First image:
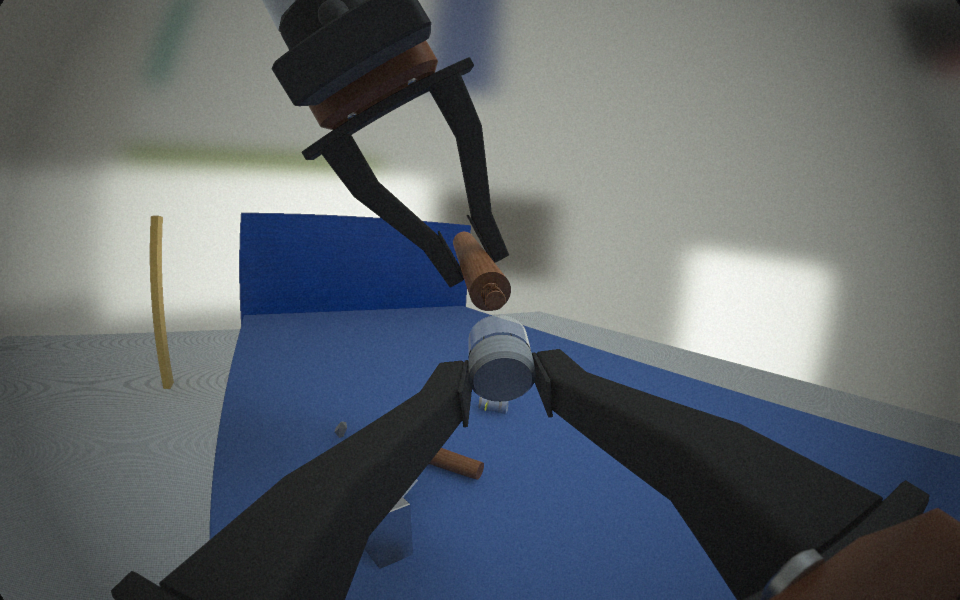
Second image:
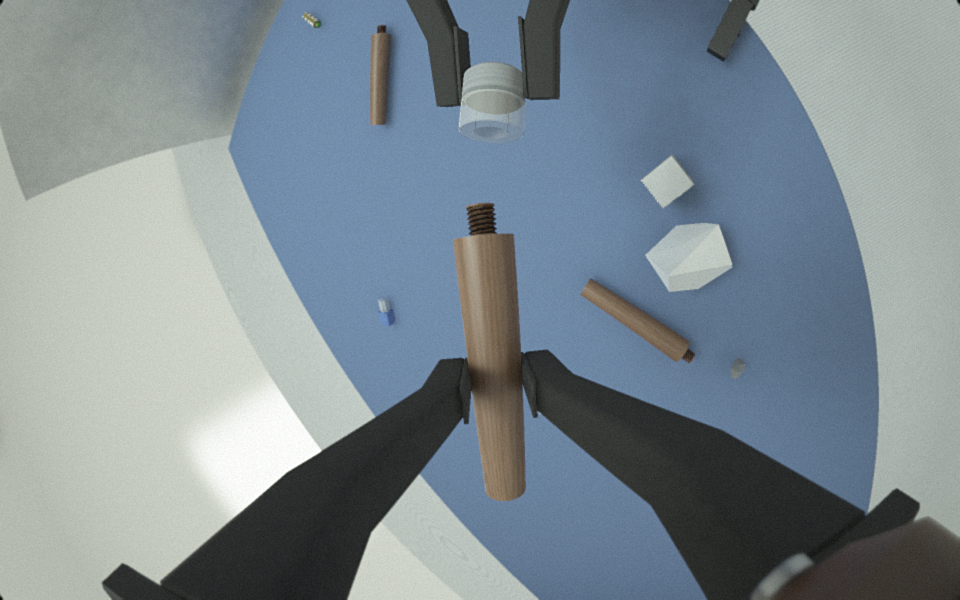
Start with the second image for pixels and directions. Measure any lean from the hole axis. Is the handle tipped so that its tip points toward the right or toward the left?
Its tip points toward the left.

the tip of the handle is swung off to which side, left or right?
left

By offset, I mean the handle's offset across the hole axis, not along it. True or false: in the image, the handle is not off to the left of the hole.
False

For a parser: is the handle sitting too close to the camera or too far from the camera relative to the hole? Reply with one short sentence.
It is too close to the camera.

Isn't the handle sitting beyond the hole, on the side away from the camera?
No

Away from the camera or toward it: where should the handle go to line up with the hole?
Away from it
